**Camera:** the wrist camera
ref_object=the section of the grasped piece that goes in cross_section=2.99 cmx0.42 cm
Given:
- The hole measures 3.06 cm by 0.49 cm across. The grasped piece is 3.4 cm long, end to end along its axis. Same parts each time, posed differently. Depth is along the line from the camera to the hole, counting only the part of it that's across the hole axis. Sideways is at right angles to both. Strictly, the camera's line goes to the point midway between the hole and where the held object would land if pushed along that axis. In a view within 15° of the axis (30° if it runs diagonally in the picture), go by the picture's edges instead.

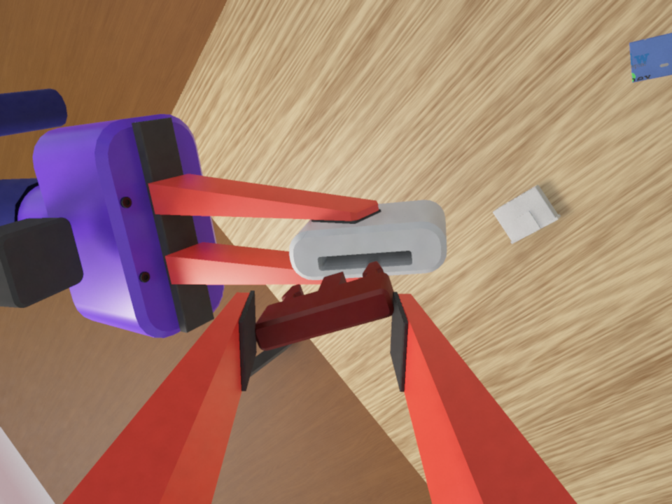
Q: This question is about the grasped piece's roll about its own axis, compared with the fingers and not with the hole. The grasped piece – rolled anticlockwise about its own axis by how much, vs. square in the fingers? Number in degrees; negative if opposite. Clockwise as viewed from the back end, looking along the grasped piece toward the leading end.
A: 19

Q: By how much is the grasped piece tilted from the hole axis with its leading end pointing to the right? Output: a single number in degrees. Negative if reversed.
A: -3

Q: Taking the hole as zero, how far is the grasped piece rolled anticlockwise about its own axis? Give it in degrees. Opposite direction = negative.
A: 12

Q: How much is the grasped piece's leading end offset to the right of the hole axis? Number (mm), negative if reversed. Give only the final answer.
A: -5
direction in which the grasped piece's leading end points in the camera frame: [0.10, -0.25, 0.96]

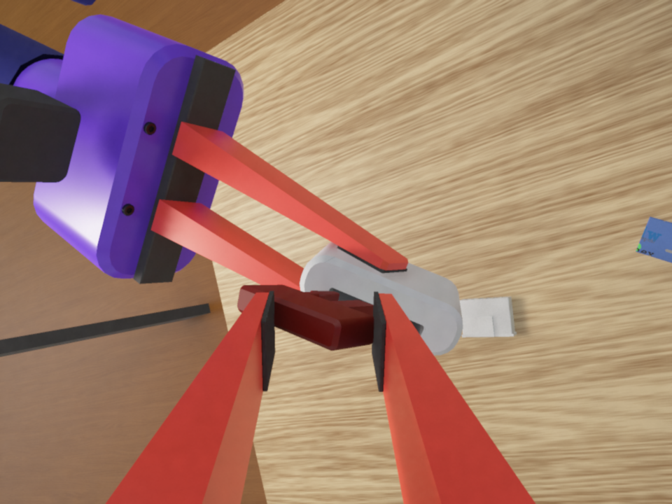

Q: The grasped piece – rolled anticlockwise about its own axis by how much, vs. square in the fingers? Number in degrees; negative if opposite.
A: -13

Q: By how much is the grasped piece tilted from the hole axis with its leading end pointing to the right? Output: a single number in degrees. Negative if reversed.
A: 31

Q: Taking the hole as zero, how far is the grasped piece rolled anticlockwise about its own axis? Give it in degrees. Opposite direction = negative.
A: 13

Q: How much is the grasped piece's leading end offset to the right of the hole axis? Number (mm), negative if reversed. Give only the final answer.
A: -3
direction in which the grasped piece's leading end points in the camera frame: [0.63, 0.03, 0.78]

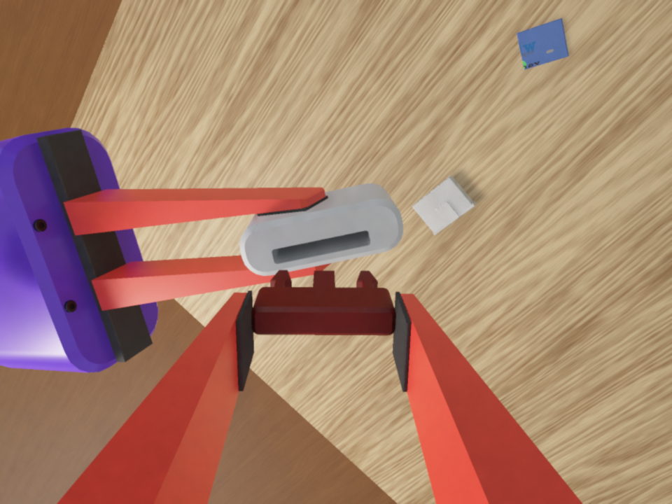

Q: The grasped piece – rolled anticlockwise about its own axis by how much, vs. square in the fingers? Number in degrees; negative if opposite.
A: 0

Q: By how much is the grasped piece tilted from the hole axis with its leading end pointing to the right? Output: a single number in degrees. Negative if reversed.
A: 0

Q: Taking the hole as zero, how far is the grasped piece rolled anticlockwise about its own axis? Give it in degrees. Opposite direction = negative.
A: -13

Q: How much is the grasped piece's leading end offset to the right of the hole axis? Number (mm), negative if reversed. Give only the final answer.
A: 1
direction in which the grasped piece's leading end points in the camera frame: [-0.02, -0.29, 0.96]

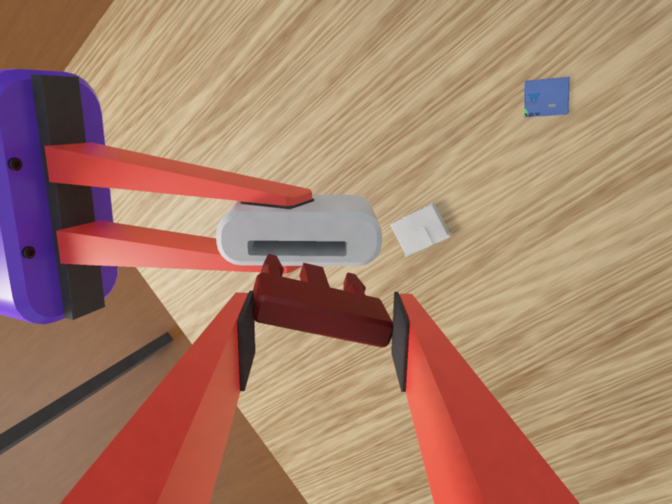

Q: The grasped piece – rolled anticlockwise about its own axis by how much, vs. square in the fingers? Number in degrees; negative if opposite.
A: -16

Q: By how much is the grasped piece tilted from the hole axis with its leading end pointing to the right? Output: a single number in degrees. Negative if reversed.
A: -8

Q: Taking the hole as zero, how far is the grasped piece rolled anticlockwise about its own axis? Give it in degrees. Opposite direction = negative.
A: -16

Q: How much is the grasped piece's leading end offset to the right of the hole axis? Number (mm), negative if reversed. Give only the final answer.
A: 5
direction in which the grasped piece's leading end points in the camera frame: [-0.15, -0.35, 0.92]

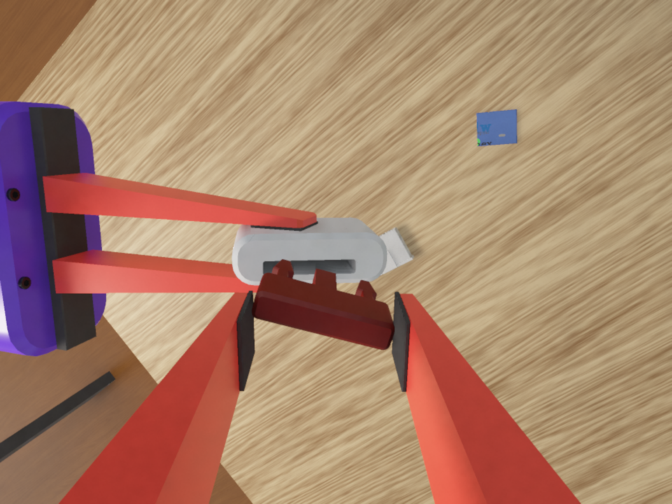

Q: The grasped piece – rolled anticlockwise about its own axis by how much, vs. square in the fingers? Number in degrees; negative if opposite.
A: -15

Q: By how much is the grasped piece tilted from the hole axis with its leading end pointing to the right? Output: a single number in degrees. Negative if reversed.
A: 7

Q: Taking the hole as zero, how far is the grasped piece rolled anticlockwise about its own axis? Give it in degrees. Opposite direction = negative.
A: -15

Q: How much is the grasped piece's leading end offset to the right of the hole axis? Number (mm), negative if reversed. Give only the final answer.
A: 3
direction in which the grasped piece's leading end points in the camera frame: [-0.02, -0.29, 0.96]

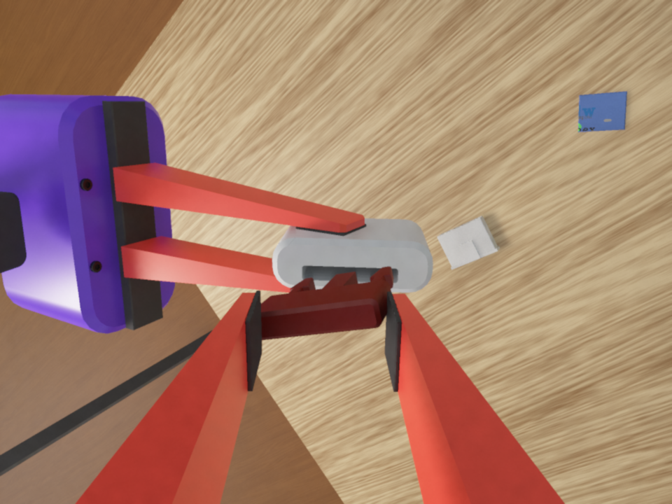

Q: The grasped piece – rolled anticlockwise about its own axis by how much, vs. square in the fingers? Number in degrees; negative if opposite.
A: 14

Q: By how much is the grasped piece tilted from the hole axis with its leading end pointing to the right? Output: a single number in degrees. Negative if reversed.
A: 13

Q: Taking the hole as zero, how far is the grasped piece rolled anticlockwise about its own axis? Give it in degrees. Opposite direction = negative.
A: 14

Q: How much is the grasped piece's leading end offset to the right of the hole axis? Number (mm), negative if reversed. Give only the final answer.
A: 0
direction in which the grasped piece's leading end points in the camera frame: [0.28, -0.26, 0.92]

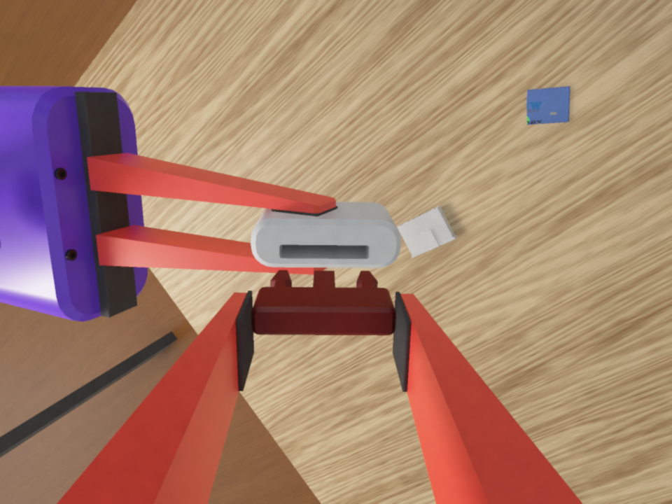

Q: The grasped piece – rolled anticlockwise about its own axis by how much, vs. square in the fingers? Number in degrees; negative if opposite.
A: 0

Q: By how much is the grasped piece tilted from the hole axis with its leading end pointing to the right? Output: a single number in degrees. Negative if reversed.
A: 0

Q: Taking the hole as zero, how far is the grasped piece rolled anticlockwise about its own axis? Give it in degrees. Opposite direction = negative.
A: 0

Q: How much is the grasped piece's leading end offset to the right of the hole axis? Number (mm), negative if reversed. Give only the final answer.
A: 0
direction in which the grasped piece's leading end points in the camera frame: [-0.02, -0.29, 0.96]

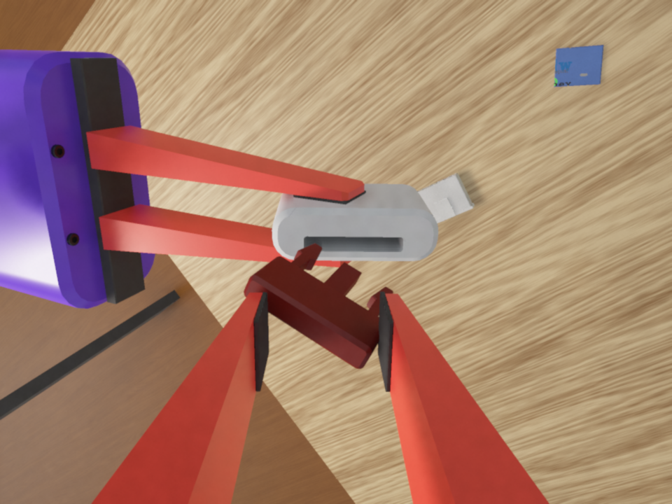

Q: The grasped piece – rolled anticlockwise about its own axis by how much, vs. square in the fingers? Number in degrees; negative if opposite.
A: -25

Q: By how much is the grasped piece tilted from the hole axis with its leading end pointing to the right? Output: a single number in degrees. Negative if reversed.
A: 21

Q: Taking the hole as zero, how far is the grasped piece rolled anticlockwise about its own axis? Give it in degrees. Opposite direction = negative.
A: -25

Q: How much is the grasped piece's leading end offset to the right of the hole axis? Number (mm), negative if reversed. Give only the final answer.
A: -2
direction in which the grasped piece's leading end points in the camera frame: [0.34, -0.34, 0.88]
